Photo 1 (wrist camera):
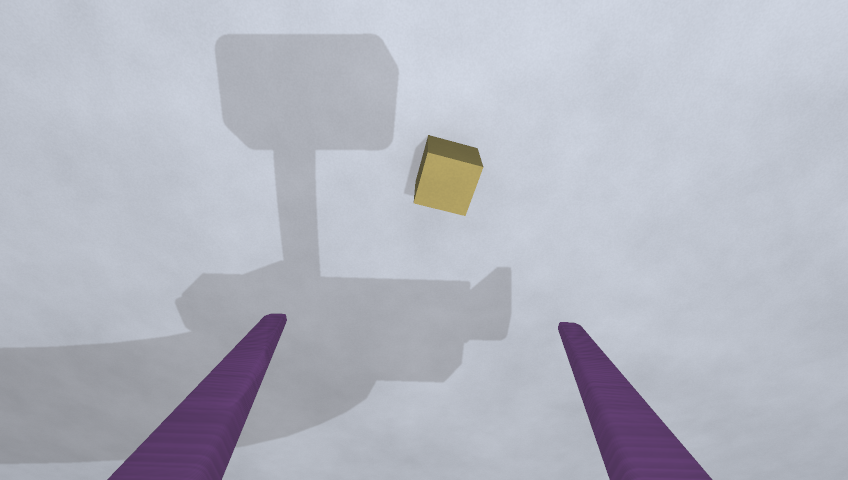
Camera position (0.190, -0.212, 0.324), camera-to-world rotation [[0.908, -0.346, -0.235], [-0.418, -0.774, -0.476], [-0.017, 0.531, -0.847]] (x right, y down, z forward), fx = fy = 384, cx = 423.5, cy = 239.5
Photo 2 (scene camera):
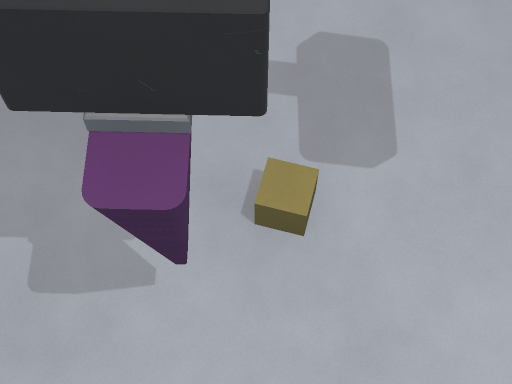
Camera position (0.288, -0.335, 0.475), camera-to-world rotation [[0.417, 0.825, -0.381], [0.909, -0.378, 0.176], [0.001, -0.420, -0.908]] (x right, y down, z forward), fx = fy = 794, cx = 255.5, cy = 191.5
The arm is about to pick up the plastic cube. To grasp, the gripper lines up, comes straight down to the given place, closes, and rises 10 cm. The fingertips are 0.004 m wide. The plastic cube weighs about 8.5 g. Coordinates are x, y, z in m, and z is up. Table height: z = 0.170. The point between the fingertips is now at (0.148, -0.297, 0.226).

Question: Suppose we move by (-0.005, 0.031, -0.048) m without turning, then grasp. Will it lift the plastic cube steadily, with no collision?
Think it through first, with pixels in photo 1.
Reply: Open fingertips: (269, 190) and (495, 197)
Their height above the table: 0.008 m
Way in: clear.
The fingers overlap it by 0.013 m from their tips.
They only catch its edge, so the first finger pushes it aside.
Answer: No

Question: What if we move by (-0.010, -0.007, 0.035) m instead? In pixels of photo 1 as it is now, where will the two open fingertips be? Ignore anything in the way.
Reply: (233, 429) and (563, 439)

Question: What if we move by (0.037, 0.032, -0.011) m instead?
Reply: (334, 187) and (639, 196)
